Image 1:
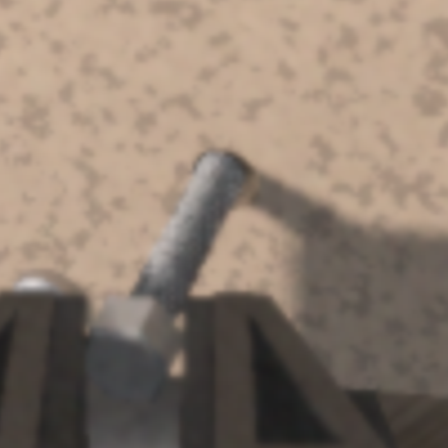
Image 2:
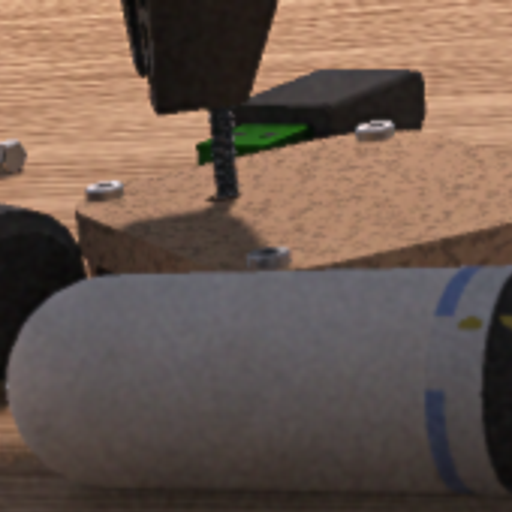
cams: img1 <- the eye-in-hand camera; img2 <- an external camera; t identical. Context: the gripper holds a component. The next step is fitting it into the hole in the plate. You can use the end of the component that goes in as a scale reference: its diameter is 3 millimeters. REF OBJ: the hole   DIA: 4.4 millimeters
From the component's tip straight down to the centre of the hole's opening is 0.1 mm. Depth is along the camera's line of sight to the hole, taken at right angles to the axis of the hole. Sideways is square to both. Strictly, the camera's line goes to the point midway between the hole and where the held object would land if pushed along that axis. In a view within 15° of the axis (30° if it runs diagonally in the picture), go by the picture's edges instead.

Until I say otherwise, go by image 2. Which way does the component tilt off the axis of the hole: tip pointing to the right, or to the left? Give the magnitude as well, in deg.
0.0°
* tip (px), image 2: (227, 195)
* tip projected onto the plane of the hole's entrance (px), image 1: (222, 171)
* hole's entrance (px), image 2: (223, 197)
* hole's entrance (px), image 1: (225, 179)
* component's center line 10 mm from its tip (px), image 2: (219, 113)
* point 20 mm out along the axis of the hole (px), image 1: (109, 409)
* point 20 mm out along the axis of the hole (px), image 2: (207, 33)
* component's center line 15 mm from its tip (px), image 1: (137, 337)
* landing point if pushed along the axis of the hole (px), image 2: (227, 196)
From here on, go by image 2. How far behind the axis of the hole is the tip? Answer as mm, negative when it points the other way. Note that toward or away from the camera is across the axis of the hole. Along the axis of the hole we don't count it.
0
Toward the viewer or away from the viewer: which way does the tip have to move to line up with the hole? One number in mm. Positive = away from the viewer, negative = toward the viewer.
0
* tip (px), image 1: (221, 172)
